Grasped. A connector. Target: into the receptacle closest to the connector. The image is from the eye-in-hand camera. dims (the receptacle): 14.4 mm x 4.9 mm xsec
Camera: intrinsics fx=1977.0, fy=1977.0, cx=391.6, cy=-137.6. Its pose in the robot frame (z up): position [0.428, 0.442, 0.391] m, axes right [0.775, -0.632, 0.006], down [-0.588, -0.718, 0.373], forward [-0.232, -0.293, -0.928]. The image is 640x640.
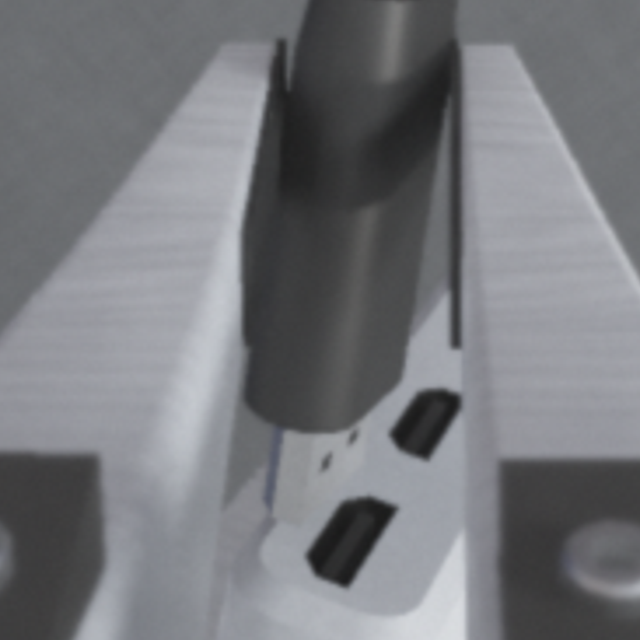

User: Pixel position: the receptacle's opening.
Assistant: (349, 536)
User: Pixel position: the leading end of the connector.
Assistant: (309, 488)
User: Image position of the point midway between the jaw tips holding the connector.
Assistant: (368, 85)
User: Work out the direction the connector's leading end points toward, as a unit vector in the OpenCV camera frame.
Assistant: [-0.15, 0.98, 0.15]
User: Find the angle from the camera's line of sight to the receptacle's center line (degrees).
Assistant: 57 degrees
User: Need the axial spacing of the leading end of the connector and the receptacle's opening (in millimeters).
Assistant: 3 mm
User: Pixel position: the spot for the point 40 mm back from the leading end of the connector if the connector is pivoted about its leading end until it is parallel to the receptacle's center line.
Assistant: (401, 64)
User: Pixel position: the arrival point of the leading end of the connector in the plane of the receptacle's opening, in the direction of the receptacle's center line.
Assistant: (301, 522)
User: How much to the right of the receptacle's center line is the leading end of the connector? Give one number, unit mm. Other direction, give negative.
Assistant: -4
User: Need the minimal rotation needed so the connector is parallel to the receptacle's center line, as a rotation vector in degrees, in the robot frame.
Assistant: [3, -5, -3]
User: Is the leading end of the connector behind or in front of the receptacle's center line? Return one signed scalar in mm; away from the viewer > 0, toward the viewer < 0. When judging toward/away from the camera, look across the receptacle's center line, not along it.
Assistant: 1
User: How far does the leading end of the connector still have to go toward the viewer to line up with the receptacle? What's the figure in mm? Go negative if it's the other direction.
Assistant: 1
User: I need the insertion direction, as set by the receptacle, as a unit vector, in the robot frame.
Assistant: [-0.77, -0.63, 0.13]
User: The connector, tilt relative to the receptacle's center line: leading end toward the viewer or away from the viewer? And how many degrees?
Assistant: Toward, 5 degrees
